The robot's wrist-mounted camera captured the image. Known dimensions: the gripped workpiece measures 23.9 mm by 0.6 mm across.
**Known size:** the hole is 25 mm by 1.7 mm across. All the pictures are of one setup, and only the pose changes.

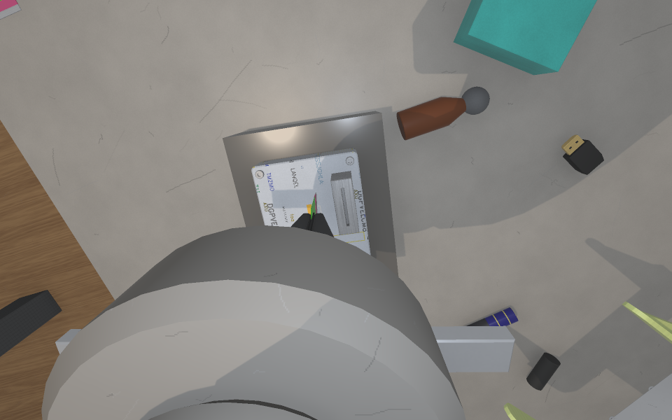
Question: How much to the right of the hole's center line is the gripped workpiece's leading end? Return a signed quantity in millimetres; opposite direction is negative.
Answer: -17.3
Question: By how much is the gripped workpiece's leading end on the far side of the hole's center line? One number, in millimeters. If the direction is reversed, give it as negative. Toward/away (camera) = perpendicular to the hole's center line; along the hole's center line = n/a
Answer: 3.0
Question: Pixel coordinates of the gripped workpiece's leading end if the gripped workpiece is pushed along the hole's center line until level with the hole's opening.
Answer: (317, 209)

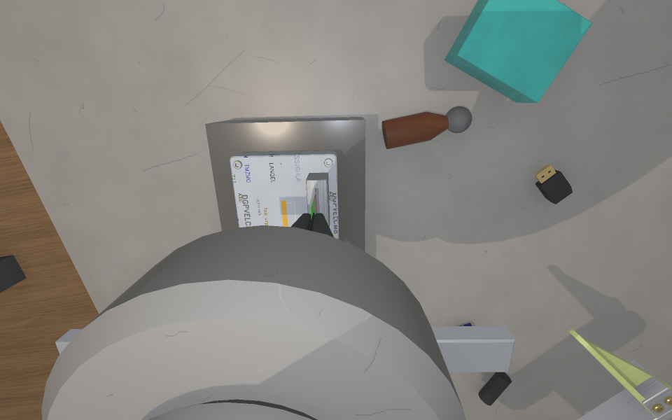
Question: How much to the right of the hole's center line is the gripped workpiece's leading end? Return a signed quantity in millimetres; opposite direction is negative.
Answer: 0.0
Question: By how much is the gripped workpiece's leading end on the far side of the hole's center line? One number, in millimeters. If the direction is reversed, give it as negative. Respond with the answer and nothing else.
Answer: 0.0
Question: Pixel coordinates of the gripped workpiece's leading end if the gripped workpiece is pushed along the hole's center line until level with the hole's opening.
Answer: (317, 207)

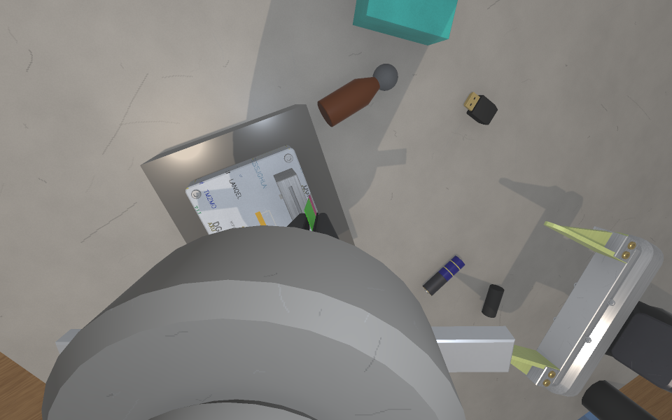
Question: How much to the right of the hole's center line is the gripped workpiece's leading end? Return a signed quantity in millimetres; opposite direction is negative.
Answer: 11.1
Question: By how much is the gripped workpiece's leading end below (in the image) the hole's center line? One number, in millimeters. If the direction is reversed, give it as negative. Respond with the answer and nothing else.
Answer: 3.5
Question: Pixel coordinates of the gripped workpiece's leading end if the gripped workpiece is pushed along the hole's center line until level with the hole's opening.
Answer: (315, 209)

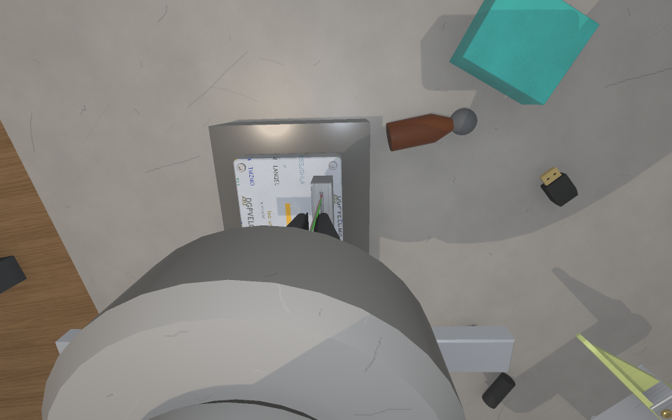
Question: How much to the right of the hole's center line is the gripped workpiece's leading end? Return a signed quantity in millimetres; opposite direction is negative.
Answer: -3.6
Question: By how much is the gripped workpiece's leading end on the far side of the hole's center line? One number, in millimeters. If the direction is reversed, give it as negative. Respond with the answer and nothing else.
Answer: -1.9
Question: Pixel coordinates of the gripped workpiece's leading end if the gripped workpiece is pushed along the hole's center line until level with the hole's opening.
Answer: (317, 207)

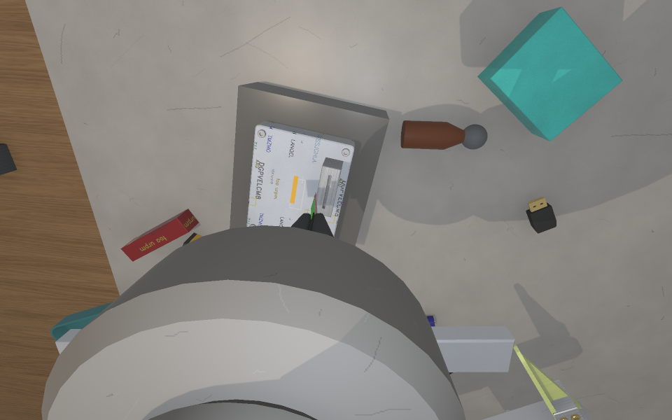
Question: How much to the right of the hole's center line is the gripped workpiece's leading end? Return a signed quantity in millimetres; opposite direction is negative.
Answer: -2.4
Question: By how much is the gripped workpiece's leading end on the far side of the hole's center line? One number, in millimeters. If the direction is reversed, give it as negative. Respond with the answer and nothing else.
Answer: 2.5
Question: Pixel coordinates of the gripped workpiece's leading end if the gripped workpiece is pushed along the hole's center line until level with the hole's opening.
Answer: (322, 194)

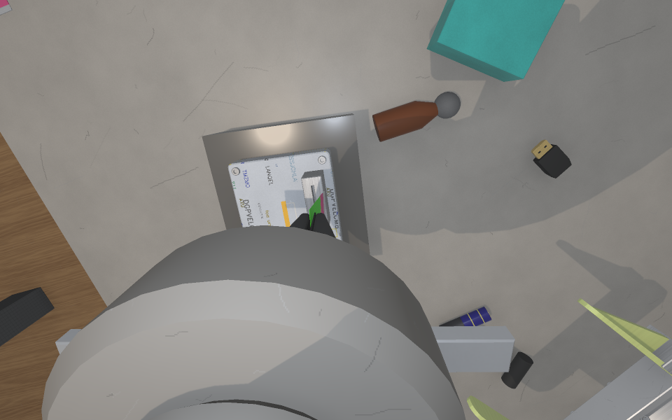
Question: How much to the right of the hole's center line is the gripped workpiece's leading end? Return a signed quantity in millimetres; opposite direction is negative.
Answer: 6.7
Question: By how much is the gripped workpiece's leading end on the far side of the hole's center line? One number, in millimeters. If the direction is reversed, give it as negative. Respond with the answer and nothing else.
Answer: -2.1
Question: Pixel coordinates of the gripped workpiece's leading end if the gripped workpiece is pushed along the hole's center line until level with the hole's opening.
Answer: (326, 203)

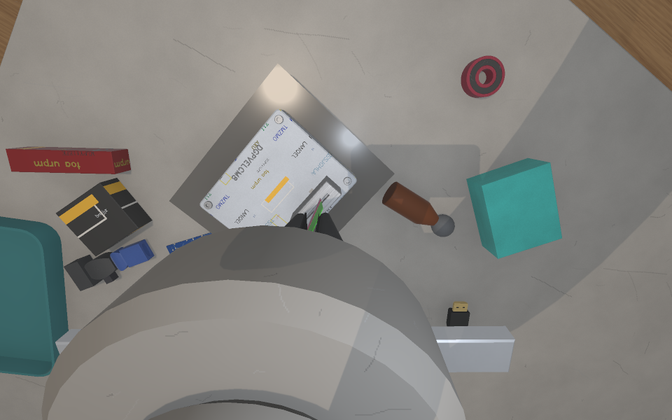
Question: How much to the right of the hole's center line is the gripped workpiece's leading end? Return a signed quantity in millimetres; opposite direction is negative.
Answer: -1.0
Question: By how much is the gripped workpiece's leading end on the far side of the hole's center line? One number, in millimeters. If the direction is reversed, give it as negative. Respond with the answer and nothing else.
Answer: 2.2
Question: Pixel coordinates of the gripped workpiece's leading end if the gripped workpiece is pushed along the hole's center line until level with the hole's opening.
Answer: (313, 211)

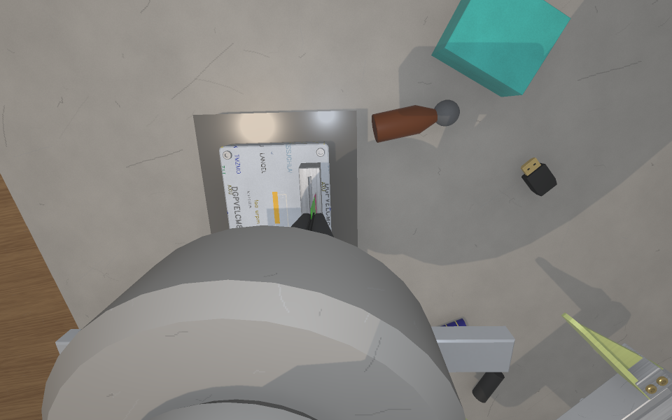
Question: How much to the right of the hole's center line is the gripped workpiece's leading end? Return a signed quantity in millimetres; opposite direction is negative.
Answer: 5.0
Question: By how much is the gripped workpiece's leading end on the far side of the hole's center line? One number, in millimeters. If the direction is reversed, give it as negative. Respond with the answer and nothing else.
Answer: 7.1
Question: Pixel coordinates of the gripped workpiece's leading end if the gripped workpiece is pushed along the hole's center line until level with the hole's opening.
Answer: (317, 208)
